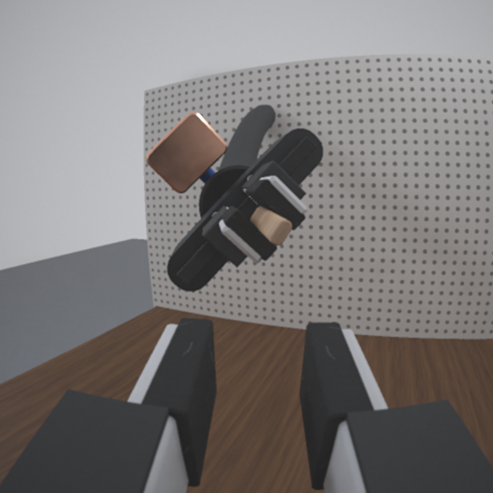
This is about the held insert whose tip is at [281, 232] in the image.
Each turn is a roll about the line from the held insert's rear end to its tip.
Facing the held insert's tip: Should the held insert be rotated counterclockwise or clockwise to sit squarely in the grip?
Clockwise
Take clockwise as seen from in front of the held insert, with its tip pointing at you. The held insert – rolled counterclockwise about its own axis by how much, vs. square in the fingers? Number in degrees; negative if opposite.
11
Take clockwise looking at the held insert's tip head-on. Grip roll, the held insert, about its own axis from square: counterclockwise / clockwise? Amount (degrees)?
Counterclockwise, 11 deg
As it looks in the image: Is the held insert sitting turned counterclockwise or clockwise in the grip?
Counterclockwise
